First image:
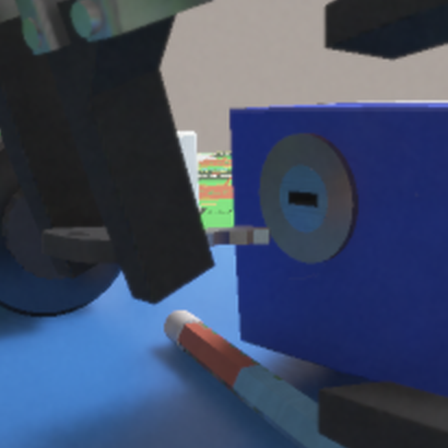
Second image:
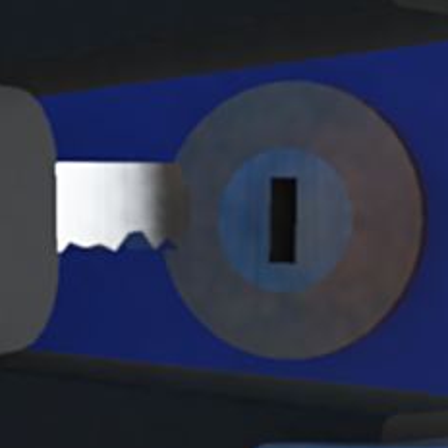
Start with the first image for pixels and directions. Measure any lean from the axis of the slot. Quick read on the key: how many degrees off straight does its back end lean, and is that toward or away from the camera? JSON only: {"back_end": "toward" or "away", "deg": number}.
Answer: {"back_end": "toward", "deg": 4.6}
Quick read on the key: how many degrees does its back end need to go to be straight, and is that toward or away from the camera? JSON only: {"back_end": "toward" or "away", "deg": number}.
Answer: {"back_end": "away", "deg": 4.6}
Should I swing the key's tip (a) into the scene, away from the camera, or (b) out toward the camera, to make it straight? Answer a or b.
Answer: b
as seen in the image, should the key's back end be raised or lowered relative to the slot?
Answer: it should be lowered.
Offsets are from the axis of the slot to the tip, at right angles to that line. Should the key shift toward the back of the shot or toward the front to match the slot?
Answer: Toward the front
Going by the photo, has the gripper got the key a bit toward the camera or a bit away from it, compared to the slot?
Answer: A bit away from the camera, 2.2 mm.
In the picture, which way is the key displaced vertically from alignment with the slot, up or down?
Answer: Down
